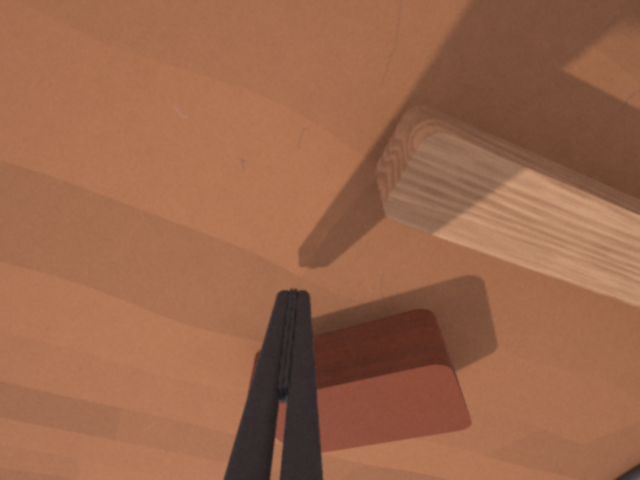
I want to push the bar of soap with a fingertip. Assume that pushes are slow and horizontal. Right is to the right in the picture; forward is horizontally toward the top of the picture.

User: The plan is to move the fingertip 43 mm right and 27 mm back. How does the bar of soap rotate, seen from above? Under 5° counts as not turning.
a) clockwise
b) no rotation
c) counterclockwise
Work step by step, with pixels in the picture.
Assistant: The push goes from (294, 296) to (414, 349).
In the picture, it goes mostly right.
The center of mass is at (357, 389). Projected to the push's height, it's at (357, 384).
The push's line passes above the center of mass.
Pushing right, above the center of mass, turns it clockwise.
Answer: a

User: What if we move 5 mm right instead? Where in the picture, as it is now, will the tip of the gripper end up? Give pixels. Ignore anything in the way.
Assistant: (309, 297)

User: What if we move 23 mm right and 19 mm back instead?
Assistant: (362, 333)

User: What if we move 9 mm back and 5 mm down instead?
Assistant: (296, 304)
